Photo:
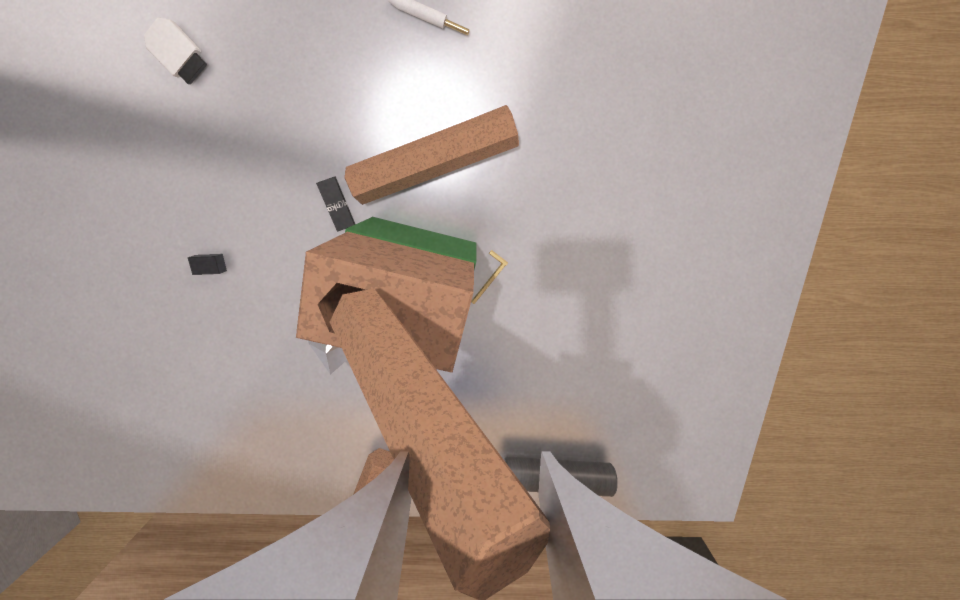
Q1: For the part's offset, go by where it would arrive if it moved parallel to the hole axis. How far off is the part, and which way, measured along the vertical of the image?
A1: 1.8 mm toward the top
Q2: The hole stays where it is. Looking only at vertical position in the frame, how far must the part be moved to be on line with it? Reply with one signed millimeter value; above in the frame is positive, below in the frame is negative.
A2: -1.8 mm
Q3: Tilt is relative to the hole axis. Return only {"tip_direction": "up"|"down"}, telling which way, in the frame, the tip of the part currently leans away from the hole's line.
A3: {"tip_direction": "up"}
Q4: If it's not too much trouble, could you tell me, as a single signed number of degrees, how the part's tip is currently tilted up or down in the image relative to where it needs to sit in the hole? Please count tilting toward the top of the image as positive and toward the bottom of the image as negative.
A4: +10.5°
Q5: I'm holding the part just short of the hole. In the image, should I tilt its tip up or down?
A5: Down
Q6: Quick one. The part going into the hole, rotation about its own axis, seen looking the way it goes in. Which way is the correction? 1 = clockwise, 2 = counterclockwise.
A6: 1
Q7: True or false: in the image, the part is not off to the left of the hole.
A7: True
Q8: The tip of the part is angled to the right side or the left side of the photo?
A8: It is angled to the left side.
